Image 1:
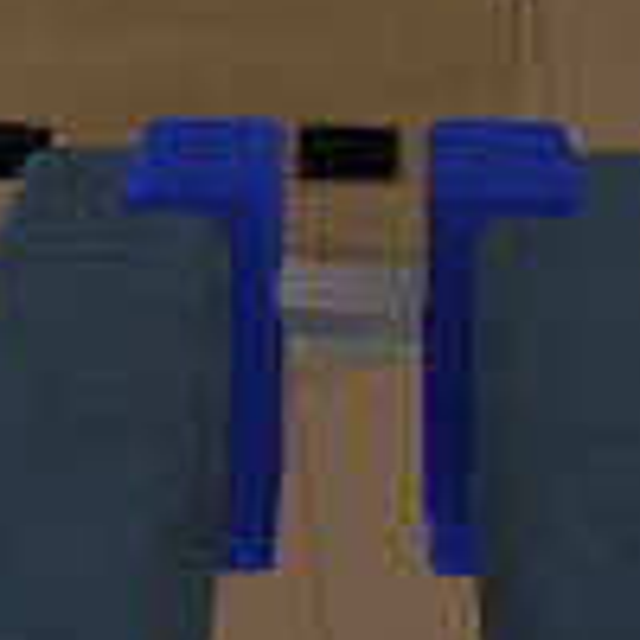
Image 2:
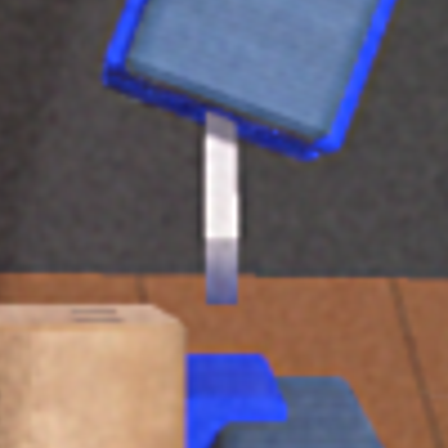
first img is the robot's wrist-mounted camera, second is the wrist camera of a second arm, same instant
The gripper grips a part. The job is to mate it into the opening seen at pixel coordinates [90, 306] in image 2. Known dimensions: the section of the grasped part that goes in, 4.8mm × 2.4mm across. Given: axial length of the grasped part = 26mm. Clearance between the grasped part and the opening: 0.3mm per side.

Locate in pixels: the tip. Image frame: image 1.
[356, 342]
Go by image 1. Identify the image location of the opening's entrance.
[348, 154]
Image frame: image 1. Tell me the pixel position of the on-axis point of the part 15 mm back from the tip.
[353, 313]
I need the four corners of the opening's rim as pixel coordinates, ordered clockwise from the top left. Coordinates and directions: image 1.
[299, 125], [399, 126], [398, 182], [298, 181]
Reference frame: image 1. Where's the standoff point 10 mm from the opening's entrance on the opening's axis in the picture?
[347, 126]
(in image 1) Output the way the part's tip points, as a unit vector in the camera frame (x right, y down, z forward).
[0.03, 0.25, 0.97]
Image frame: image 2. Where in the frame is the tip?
[222, 304]
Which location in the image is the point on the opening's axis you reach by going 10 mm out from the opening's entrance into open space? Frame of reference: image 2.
[90, 178]
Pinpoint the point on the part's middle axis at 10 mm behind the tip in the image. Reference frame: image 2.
[221, 177]
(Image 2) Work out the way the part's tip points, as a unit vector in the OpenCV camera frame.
[0.01, 1.00, -0.03]
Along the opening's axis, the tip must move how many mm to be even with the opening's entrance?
0.2 mm
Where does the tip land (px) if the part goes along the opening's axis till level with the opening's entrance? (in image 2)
[222, 306]
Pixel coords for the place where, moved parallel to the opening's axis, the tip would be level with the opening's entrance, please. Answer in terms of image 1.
[356, 343]
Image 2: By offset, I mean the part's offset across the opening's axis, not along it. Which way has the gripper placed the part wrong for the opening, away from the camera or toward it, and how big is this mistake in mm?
Away from the camera, 0.9 mm.
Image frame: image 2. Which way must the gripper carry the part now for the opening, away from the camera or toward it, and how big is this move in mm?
Toward the camera, 0.9 mm.
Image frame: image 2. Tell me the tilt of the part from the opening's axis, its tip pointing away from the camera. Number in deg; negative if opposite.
0
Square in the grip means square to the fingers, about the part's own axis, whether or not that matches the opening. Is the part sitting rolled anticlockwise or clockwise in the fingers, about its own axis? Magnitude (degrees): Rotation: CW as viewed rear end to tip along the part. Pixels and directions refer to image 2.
4° clockwise
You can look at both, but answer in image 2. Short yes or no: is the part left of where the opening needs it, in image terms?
No
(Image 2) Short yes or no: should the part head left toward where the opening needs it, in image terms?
Yes
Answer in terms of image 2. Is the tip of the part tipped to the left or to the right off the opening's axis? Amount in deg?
0°
